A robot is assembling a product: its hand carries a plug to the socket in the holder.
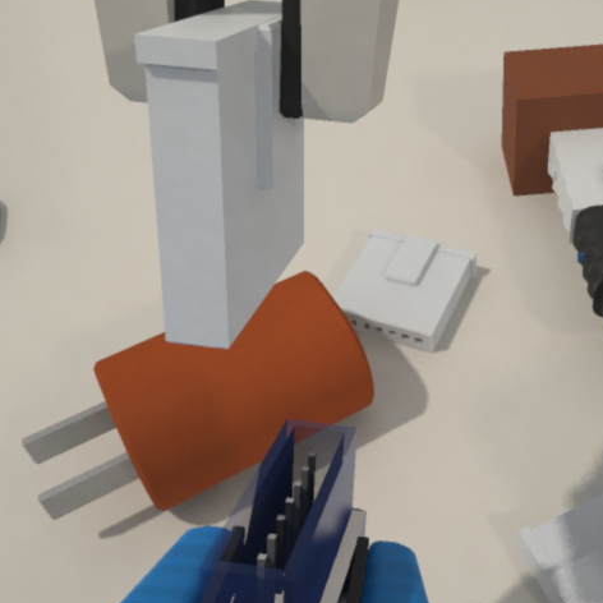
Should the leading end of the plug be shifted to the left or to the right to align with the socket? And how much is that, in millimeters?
Right, 4.9 mm
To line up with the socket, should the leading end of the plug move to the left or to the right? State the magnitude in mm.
Right, 4.9 mm
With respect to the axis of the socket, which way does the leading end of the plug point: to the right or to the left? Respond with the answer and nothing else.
Right
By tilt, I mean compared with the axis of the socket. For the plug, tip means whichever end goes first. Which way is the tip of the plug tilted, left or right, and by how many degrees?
Right, 2 degrees
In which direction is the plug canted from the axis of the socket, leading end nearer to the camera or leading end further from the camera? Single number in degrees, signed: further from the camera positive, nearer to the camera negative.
6
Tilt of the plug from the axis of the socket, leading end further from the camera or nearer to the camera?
Further
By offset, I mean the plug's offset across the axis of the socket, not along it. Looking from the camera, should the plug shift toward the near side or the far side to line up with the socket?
Near side
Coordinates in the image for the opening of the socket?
[290, 487]
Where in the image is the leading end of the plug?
[244, 288]
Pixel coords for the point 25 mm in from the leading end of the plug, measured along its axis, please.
[235, 24]
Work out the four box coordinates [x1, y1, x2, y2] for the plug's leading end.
[166, 240, 303, 351]
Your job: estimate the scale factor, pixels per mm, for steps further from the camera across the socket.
5.7
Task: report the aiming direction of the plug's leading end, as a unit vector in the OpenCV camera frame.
[-0.06, 0.91, 0.40]
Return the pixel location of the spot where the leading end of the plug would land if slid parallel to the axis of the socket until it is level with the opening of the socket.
[241, 461]
